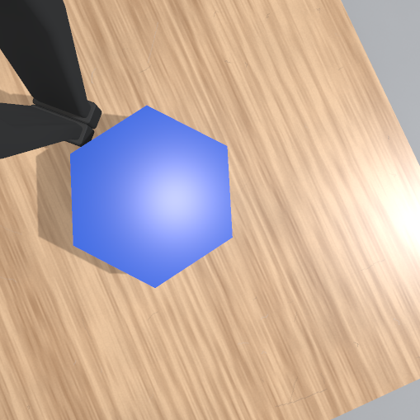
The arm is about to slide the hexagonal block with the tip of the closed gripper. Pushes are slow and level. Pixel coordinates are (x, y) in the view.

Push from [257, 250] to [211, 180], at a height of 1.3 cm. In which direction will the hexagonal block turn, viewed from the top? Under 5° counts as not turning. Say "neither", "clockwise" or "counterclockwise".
counterclockwise
